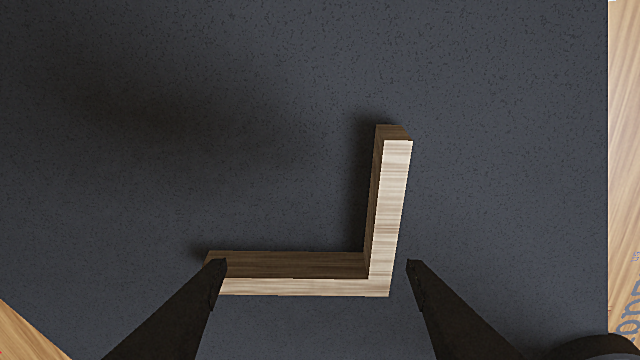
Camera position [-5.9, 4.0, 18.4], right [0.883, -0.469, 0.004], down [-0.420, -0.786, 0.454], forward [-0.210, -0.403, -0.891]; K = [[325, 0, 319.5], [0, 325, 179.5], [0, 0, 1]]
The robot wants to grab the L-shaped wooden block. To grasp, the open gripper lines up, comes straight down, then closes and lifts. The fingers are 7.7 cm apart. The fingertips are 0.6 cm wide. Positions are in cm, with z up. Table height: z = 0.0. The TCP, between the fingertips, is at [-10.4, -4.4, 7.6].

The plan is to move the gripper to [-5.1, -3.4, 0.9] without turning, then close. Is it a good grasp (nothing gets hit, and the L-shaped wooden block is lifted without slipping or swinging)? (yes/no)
yes

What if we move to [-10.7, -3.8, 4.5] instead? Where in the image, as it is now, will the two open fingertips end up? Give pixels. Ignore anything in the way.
[230, 215] and [383, 216]

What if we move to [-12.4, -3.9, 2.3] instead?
[215, 207] and [348, 208]

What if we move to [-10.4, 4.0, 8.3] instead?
[59, 90] and [312, 92]

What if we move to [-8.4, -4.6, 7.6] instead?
[270, 249] and [453, 250]
